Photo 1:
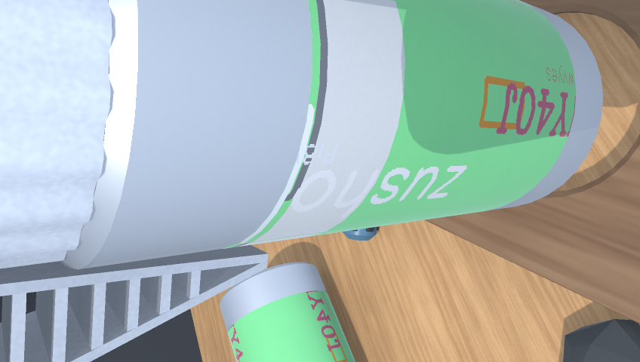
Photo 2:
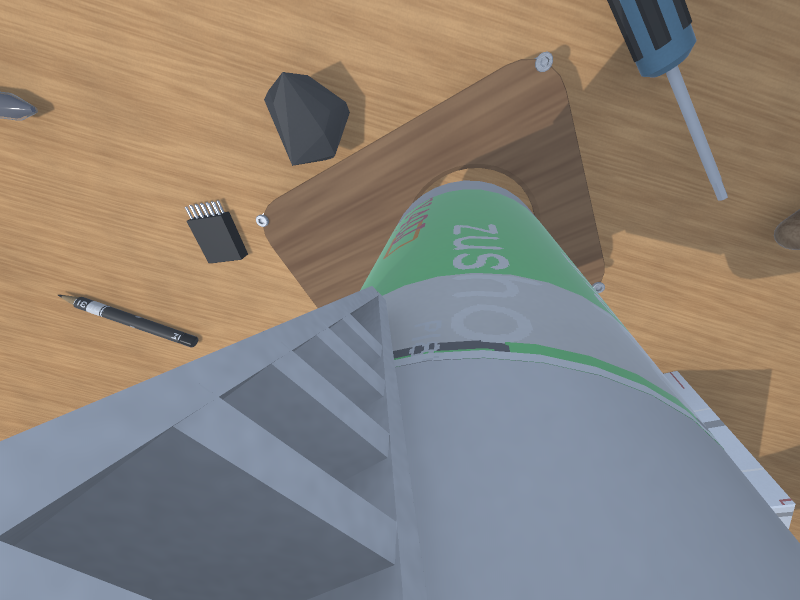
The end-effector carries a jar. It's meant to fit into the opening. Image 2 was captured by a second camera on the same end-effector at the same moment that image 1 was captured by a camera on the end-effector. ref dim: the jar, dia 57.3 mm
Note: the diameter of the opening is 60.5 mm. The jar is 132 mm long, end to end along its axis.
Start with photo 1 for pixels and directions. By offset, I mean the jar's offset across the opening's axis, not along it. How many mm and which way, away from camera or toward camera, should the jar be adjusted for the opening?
4 mm away from the camera.

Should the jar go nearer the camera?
No

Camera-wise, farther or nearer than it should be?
Nearer

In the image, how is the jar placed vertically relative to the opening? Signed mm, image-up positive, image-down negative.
-5 mm

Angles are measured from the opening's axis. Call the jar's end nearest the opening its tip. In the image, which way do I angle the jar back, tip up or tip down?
Tip down

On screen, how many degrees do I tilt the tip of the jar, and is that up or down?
3°, down

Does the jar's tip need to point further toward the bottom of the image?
Yes
